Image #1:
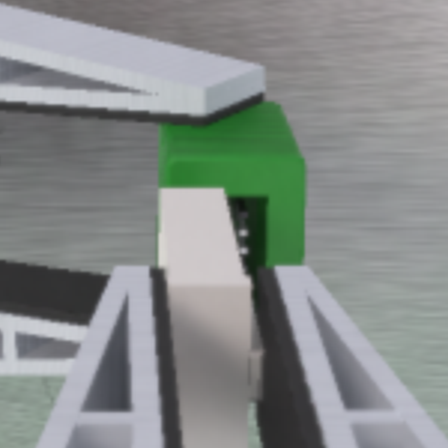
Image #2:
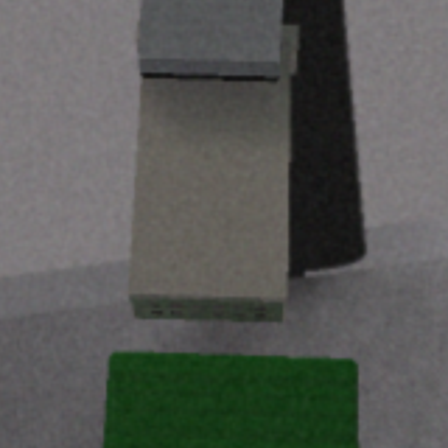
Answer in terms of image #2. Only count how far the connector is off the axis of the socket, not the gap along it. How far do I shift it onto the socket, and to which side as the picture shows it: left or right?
3 mm to the right
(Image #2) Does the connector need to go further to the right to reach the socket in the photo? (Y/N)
Y
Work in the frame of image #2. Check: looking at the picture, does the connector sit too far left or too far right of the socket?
Too far left
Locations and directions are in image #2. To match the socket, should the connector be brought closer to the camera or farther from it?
Farther
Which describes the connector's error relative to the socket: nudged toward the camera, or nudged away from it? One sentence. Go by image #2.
It's nudged toward the camera.
